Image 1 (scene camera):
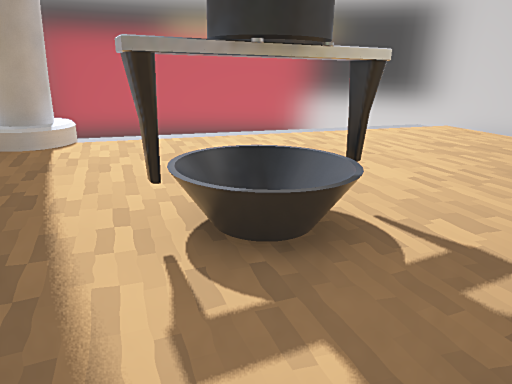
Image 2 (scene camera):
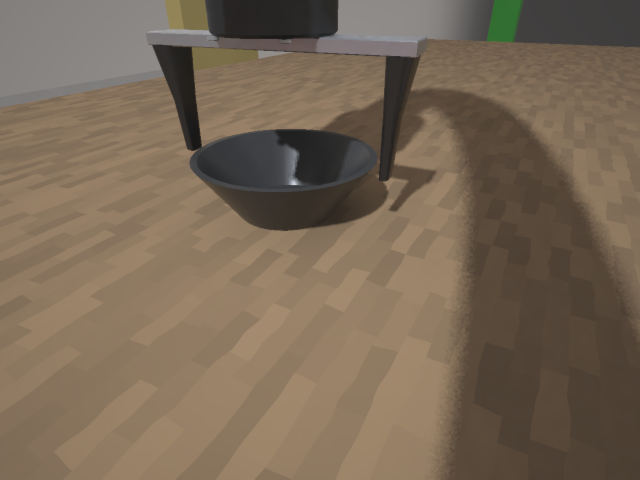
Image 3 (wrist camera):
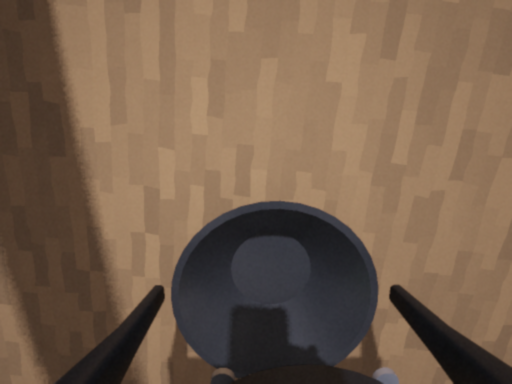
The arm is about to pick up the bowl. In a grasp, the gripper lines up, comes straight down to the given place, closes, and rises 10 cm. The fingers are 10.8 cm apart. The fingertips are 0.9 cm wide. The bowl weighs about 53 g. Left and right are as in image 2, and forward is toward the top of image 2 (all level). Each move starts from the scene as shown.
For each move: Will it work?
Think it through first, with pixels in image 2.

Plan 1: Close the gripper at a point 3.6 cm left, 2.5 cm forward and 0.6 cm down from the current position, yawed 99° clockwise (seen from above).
Open fingertips: (145, 189) and (280, 134)
Their height above the table: 2.1 cm
Way in: clear.
The fingers overlap it by 1.0 cm from their tips.
They meet a corner or a slope.
That's too steep for friction to hold.
Answer: No

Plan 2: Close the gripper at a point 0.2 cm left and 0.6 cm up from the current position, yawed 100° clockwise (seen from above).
Open fingertips: (196, 185) and (332, 126)
Their height above the table: 3.3 cm
Way in: clear.
Between the pads: nothing. They close 0.2 cm short of it.
Answer: No

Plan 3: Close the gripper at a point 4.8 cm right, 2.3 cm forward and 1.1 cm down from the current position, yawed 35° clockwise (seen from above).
Open fingertips: (319, 142) and (434, 200)
Their height above the table: 1.5 cm
Way in: clear.
The fingers overlap it by 1.6 cm from their tips.
They only catch its edge, so the first finger pushes it aside.
Answer: No

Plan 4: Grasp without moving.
Open fingertips: (198, 149) and (380, 178)
Their height above the table: 2.7 cm
Way in: clear.
The fingers overlap it by 0.4 cm from their tips.
Width at the pads: 9.5 cm
Once gripped, the pads press on it head-on.
Weight: about 53 g
Center of mass: (286, 185), 0.6 cm horizontally from the middle of where it's gripped
The pads can hold that.
Answer: Yes

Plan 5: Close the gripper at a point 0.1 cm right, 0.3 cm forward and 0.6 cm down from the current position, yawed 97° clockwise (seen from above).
Open fingertips: (212, 210) and (333, 144)
Their height above the table: 2.1 cm
Way in: clear.
The fingers overlap it by 1.0 cm from their tips.
Width at the pads: 9.4 cm
Once gripped, the pads press on it head-on.
Weight: about 53 g
Center of mass: (286, 185), 0.3 cm horizontally from the middle of where it's gripped
The pads can hold that.
Answer: Yes
